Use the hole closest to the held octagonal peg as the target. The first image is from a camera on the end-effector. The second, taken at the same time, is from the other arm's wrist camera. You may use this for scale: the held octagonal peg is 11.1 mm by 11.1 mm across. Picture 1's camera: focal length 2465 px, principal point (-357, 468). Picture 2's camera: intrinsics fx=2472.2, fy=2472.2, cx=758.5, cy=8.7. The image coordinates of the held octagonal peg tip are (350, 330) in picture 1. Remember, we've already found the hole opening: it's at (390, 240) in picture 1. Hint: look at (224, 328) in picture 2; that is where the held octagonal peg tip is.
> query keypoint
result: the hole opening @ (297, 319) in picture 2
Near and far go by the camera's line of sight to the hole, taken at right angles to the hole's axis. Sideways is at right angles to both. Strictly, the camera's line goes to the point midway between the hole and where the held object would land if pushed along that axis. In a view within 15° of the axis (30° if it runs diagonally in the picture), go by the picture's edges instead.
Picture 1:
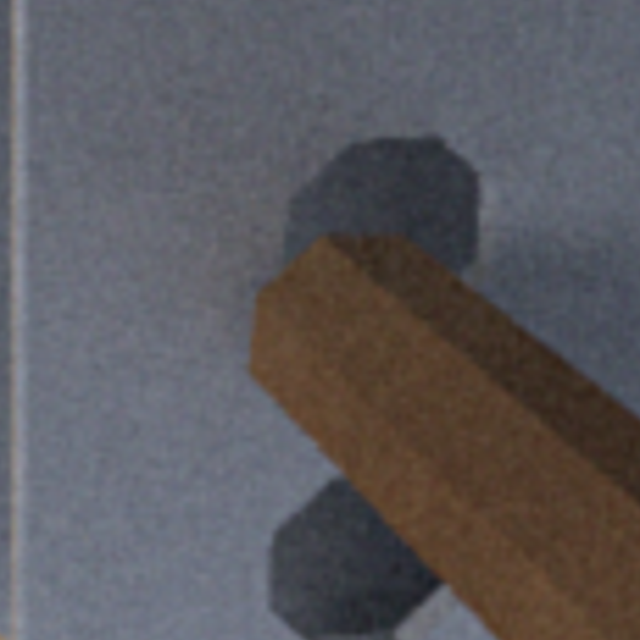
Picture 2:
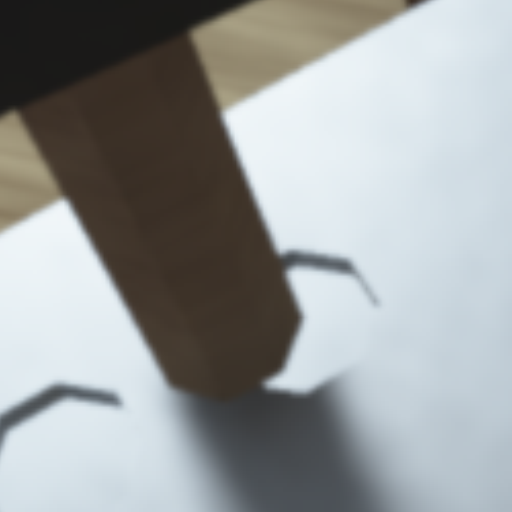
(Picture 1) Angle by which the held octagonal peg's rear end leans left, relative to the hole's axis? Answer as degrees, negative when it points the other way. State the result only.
-5.0

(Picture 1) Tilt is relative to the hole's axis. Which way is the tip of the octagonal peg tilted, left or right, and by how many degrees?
Left, 5.0 degrees

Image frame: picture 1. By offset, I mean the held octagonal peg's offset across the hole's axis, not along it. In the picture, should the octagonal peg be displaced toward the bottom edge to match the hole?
No

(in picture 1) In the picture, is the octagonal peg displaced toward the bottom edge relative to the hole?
Yes
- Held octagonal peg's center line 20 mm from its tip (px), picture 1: (500, 468)
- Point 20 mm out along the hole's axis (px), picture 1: (512, 361)
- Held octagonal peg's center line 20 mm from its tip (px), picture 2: (170, 213)
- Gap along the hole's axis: 0.7 mm
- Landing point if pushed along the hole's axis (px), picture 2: (226, 332)
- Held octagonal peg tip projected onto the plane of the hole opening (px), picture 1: (346, 326)

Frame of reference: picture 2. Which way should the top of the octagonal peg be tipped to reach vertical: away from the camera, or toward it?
away
